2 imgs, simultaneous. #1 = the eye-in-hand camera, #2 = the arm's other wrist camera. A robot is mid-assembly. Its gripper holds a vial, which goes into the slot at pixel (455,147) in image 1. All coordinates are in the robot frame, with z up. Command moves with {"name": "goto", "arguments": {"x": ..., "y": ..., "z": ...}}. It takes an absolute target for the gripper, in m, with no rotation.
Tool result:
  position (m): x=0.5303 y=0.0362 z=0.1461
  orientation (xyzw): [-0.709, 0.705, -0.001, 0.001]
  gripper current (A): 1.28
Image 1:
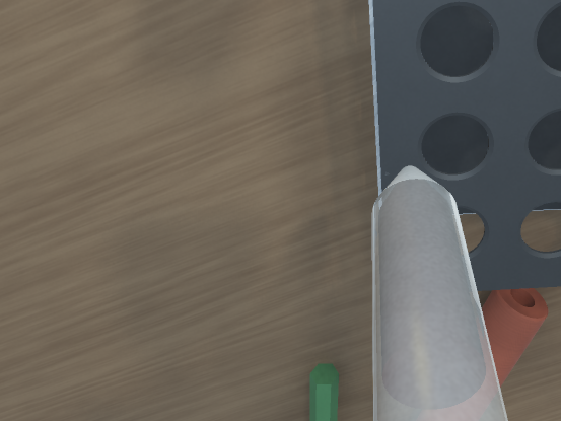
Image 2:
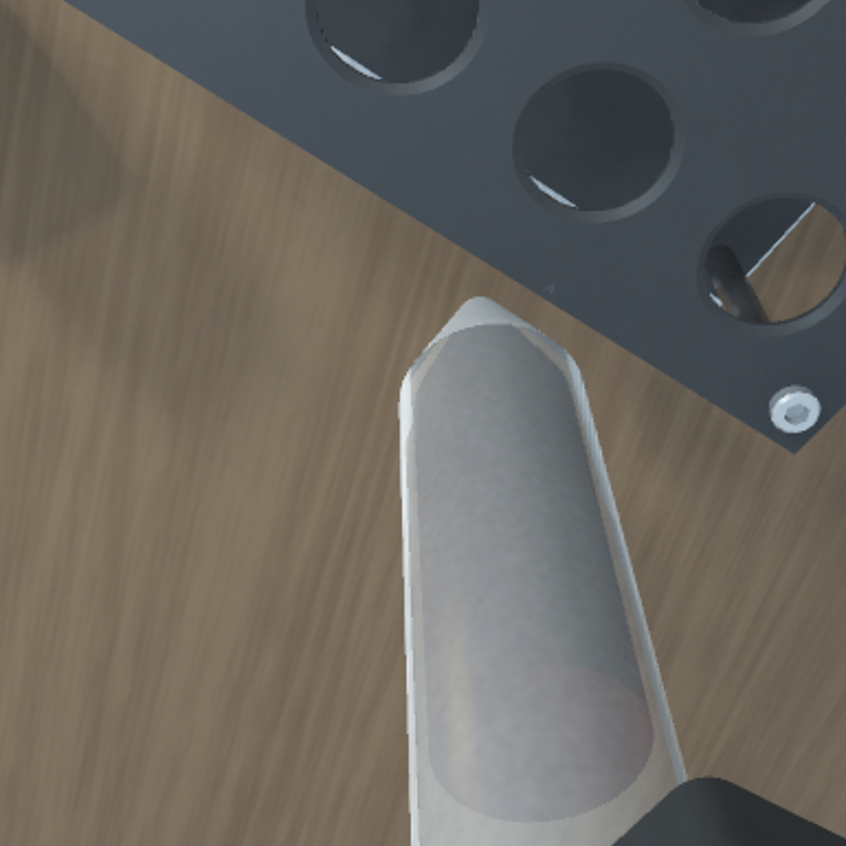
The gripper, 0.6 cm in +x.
{"name": "goto", "arguments": {"x": 0.5363, "y": 0.0362, "z": 0.1461}}
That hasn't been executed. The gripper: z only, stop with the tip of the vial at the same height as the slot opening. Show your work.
Now at x=0.5303 y=0.0362 z=0.1461
Move by x=0.0000 y=0.0000 z=-0.0271
x: 0.5303 + 0.0000 = 0.5303
y: 0.0362 + 0.0000 = 0.0362
z: 0.1461 - 0.0271 = 0.1190
Answer: {"name": "goto", "arguments": {"x": 0.5303, "y": 0.0362, "z": 0.1190}}
